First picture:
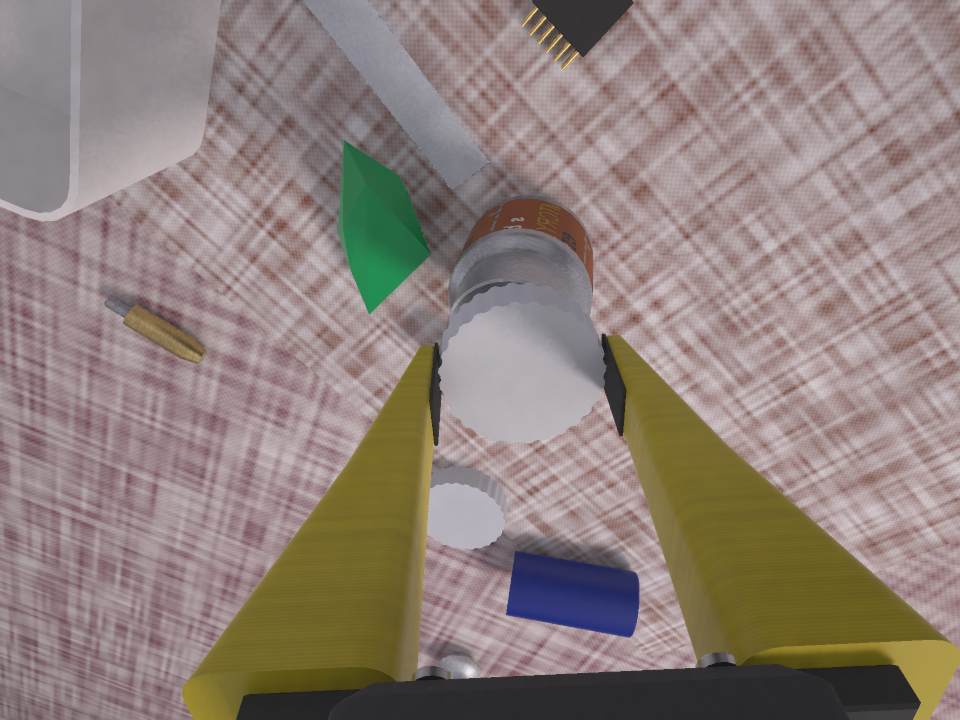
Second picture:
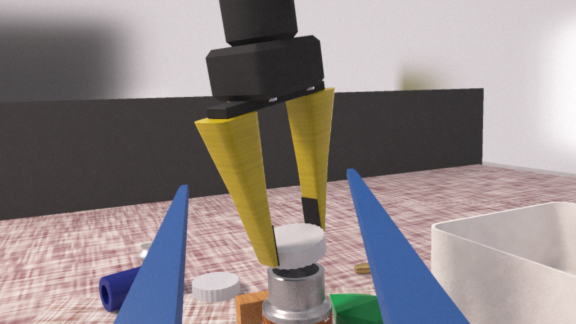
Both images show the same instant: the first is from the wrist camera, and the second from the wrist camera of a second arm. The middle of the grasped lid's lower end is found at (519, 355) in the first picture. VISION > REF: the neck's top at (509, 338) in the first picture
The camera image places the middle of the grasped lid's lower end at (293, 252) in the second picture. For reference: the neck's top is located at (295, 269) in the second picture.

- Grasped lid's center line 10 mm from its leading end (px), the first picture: (521, 374)
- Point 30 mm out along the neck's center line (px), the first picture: (495, 397)
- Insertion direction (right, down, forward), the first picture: [0.16, -0.52, 0.84]
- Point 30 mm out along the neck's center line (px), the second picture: (294, 225)
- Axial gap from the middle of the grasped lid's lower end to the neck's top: 13 mm
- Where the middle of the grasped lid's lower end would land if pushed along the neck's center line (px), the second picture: (294, 271)
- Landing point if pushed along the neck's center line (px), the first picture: (524, 331)
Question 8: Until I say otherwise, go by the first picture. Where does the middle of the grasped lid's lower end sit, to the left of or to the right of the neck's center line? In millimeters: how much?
4 mm right
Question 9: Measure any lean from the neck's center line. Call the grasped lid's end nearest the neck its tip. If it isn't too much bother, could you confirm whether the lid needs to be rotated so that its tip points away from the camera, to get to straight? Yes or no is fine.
No
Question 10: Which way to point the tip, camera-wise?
Toward the camera.
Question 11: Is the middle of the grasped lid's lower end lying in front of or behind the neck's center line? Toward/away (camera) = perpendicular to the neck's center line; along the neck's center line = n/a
In front
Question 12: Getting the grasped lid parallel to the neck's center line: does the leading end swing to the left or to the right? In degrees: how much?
9.5° right
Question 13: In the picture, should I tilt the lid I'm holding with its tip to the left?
No
